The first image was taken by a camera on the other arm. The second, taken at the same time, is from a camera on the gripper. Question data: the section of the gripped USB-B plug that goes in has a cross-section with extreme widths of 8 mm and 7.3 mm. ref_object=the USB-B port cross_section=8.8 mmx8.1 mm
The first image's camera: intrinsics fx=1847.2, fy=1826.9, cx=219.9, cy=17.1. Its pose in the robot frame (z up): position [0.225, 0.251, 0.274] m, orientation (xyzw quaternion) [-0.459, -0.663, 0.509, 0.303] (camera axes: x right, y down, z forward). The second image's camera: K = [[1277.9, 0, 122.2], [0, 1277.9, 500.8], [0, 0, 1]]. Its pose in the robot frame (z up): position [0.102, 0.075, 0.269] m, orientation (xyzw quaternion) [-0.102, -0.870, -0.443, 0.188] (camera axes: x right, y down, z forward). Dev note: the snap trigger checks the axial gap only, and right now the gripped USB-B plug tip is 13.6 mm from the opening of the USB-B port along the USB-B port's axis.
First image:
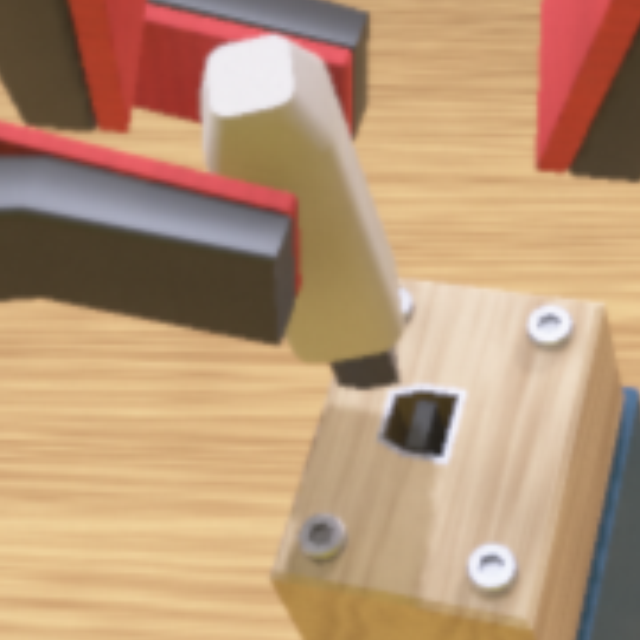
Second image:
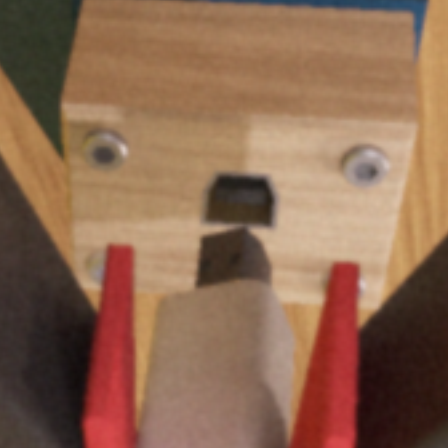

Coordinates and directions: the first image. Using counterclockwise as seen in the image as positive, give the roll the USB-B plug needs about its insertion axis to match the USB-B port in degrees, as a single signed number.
-21.2

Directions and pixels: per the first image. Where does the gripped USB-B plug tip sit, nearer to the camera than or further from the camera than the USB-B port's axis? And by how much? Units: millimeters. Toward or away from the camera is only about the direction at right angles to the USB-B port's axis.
1.6 mm further

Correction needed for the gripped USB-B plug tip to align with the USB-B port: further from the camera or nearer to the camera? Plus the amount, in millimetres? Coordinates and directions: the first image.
1.6 mm nearer

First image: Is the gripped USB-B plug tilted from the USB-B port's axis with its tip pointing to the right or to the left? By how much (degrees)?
0.5° right

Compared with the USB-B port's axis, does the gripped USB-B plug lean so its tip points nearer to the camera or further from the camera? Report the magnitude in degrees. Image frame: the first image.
0.4° further

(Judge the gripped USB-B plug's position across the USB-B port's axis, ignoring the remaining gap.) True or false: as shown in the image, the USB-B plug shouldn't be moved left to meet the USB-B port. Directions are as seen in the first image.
True
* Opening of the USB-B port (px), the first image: (419, 421)
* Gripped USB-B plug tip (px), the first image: (367, 361)
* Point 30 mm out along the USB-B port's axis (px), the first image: (369, 285)
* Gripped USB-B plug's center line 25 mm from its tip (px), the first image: (318, 242)
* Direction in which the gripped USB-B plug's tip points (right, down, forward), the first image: [0.27, 0.65, 0.71]
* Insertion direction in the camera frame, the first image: [0.26, 0.66, 0.70]
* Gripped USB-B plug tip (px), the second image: (232, 251)
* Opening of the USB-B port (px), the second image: (240, 200)
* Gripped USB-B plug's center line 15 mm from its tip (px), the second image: (223, 341)
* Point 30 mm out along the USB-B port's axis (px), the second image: (226, 373)
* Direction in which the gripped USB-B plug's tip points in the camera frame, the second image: [0.12, -0.80, 0.58]
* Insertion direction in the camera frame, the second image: [0.11, -0.81, 0.58]
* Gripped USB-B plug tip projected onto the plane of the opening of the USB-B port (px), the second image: (238, 177)
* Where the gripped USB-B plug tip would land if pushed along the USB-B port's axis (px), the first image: (389, 419)

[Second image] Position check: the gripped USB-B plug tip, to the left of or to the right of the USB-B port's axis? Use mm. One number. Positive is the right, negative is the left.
-0.4
